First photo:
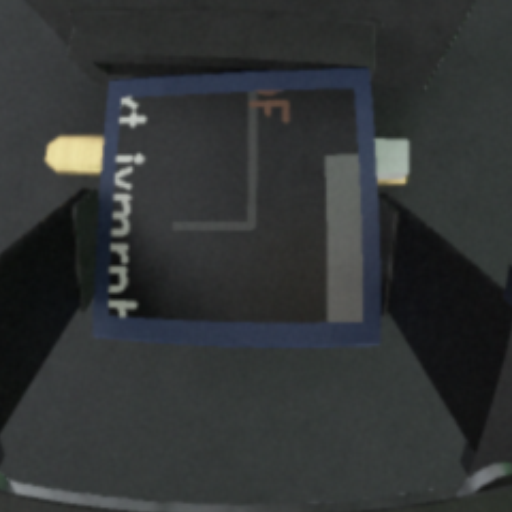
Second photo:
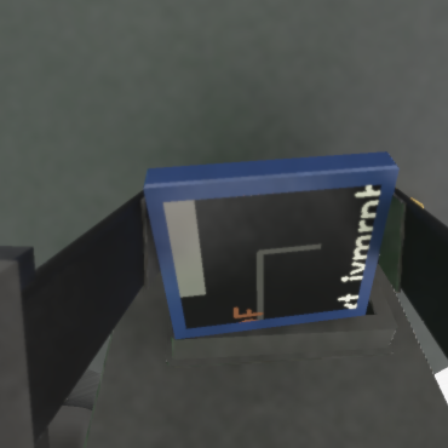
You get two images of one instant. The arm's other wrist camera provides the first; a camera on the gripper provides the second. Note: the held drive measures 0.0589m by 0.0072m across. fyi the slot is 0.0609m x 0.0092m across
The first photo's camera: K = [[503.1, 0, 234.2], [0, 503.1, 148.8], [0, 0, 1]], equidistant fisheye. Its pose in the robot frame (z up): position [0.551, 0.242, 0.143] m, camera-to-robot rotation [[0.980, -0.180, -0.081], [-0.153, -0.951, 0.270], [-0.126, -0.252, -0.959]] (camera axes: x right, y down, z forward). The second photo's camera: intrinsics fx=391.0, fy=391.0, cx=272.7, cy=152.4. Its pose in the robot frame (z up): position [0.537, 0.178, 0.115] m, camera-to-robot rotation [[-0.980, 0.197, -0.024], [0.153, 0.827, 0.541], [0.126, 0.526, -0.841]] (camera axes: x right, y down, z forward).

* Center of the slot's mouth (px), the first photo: (217, 75)
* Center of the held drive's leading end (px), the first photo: (236, 77)
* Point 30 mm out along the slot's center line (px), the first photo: (201, 197)
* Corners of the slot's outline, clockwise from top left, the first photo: (95, 63), (345, 76), (342, 90), (108, 77)
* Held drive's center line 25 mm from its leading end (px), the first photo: (235, 186)
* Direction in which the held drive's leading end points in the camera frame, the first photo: [0.01, -0.96, 0.27]
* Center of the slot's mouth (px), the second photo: (285, 305)
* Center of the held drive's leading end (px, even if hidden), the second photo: (271, 317)
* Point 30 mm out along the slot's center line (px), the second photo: (298, 239)
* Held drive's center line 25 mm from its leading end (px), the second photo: (272, 263)
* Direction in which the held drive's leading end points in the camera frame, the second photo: [-0.01, 0.84, 0.55]
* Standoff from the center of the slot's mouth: 3.1 mm
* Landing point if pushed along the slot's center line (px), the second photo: (270, 323)
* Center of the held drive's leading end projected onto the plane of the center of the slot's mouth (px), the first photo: (238, 65)
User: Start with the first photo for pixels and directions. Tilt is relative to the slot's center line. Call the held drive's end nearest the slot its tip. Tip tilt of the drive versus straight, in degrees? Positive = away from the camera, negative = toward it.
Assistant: +2°
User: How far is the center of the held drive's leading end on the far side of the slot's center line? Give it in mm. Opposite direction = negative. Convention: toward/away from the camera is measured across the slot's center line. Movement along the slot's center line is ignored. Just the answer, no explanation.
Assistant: -7.8
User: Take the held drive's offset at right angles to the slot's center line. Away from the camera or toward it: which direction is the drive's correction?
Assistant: Away from the camera.
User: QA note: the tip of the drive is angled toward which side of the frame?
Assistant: Left
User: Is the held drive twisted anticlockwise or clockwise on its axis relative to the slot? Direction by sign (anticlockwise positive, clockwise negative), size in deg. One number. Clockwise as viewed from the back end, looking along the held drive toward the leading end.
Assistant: +1
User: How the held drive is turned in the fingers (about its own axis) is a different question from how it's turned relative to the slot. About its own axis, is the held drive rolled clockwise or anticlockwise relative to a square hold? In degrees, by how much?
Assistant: 9° anticlockwise
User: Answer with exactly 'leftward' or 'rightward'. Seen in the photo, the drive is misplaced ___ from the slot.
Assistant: rightward
